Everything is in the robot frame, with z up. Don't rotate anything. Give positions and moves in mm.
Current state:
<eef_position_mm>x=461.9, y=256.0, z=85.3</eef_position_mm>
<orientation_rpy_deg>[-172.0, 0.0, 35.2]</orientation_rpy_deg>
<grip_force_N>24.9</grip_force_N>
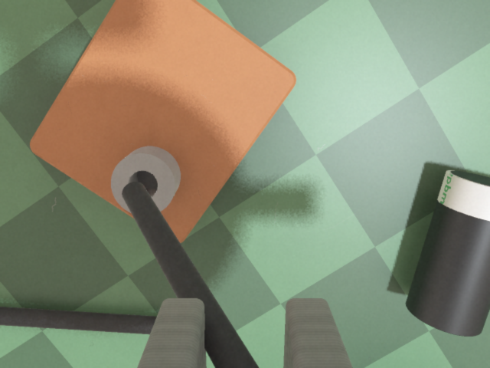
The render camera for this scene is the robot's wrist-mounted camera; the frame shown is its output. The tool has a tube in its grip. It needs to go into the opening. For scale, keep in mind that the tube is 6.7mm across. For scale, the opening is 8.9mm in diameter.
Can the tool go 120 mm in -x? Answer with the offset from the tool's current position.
x=-120.0, y=0.0, z=0.0
